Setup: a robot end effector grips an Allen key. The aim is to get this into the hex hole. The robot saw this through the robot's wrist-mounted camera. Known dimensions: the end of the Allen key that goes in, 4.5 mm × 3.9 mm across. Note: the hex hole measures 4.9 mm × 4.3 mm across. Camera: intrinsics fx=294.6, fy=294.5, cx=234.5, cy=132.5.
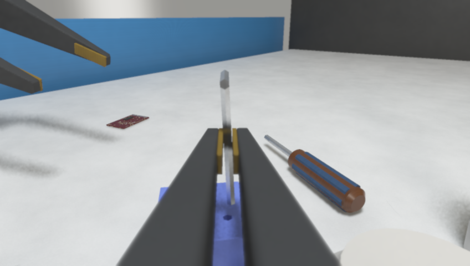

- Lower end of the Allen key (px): [231, 202]
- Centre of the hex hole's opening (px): [227, 217]
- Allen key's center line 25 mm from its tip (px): [228, 157]
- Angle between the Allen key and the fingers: 89 deg
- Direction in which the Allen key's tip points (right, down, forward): [0.04, 0.93, 0.37]
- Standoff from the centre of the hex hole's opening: 8 mm
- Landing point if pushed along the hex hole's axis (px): [231, 217]
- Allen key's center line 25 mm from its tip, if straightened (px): [230, 157]
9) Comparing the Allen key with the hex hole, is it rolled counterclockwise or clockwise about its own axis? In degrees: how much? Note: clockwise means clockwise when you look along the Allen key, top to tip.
Unclear from this view: somewhere between 24 deg clockwise and 17 deg counterclockwise. I'd look again from closer, or from another side.
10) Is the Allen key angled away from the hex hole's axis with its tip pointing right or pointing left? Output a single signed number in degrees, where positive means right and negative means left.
2
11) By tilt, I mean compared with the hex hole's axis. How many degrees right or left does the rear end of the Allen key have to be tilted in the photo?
2° right.
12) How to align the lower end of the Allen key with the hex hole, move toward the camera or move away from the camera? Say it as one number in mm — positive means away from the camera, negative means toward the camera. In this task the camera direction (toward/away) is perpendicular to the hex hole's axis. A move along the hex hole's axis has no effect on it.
0
